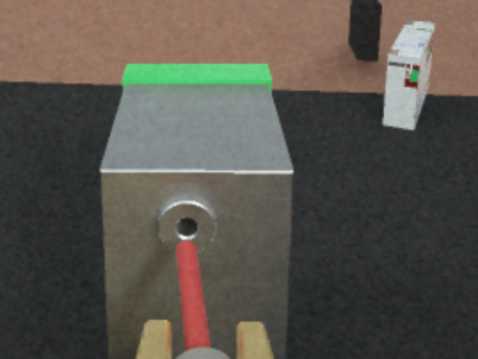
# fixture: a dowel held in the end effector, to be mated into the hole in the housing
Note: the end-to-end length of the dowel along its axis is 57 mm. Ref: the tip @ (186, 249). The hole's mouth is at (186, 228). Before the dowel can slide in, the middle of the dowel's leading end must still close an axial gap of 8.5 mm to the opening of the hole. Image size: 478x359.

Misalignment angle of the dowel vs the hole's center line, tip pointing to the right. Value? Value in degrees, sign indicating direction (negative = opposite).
-5
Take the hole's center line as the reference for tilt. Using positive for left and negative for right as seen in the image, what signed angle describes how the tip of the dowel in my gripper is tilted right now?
5°
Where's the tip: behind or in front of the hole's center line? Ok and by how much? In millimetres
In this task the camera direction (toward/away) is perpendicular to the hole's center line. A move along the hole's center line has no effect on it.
In front, 0.1 mm
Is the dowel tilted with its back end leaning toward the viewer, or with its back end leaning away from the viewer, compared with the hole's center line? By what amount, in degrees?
0°
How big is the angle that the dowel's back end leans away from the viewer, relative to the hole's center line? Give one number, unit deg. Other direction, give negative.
0
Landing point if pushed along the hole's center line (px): (186, 227)
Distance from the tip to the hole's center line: 0.1 mm
